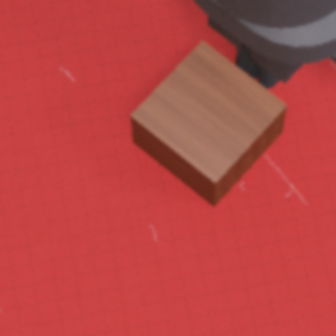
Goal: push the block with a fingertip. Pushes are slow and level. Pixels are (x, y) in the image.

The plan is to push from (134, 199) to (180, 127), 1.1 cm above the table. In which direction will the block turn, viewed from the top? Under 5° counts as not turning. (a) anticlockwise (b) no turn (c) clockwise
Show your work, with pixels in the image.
In the image, it goes mostly up.
The center of mass is at (208, 124).
The push's line passes left of the center of mass.
Pushing up, left of the center of mass, turns it clockwise.
Answer: c
